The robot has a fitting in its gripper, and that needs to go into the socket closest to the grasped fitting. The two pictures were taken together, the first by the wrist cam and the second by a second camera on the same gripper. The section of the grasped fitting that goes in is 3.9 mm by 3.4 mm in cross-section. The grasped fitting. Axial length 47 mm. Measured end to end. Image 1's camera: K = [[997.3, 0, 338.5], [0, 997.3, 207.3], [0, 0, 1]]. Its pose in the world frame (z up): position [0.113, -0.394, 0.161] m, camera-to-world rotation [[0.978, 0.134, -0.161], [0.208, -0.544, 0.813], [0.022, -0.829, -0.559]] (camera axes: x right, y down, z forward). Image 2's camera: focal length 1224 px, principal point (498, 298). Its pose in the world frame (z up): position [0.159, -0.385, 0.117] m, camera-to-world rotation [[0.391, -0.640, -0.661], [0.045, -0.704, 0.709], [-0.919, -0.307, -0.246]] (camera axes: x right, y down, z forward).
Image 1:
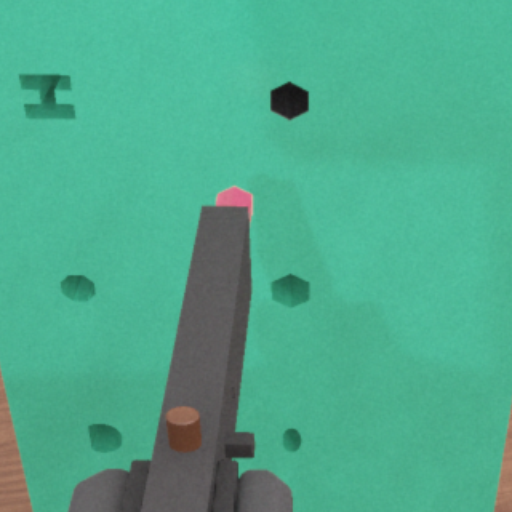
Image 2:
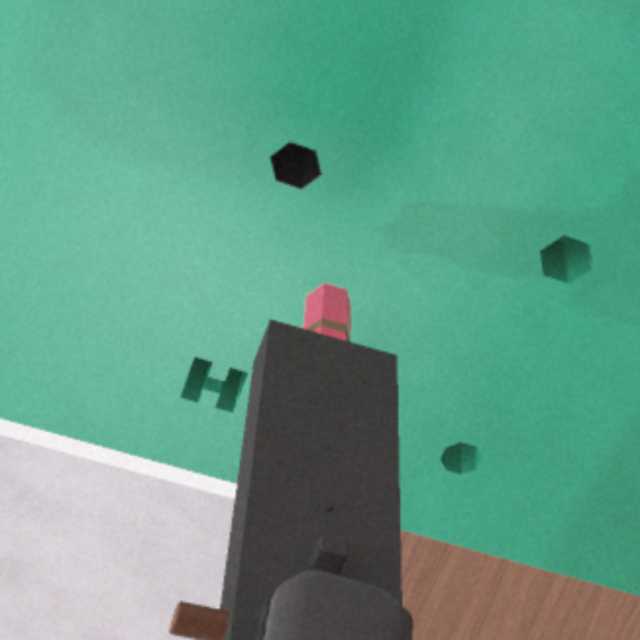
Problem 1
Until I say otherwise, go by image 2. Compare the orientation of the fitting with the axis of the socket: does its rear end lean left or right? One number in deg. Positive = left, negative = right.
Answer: -3
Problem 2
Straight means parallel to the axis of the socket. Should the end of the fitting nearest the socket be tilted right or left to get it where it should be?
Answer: right
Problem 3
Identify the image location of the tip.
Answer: (329, 301)
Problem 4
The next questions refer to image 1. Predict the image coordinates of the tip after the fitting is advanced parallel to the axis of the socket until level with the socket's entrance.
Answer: (243, 145)
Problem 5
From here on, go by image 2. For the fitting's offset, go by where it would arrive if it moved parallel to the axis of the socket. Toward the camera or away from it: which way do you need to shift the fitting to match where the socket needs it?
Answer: Toward
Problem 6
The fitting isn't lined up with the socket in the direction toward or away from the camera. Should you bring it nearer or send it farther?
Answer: Nearer
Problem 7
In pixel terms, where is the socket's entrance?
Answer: (295, 165)
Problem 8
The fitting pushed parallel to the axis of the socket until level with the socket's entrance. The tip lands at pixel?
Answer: (338, 233)
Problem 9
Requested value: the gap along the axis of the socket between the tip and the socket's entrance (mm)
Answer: 10.9 mm
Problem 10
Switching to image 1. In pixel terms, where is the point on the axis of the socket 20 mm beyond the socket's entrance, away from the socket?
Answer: (281, 205)
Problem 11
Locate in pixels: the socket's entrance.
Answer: (289, 101)
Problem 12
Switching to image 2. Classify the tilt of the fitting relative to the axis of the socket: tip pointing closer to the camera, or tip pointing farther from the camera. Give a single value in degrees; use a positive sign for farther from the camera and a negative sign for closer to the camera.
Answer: -1
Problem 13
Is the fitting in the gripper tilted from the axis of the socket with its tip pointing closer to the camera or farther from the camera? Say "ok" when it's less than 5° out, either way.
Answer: ok
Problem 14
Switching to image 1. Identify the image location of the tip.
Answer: (235, 201)
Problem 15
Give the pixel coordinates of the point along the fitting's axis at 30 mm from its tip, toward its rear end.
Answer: (199, 433)
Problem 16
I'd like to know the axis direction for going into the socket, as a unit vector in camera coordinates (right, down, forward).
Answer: [-0.01, -0.56, 0.83]
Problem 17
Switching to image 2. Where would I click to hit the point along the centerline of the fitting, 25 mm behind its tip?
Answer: (316, 520)
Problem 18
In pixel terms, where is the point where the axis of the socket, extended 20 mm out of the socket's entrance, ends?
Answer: (269, 291)
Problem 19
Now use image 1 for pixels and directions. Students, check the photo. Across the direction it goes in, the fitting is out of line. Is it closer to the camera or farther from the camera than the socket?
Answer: Farther
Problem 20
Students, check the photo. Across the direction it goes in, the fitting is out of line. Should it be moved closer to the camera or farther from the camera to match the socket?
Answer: Closer
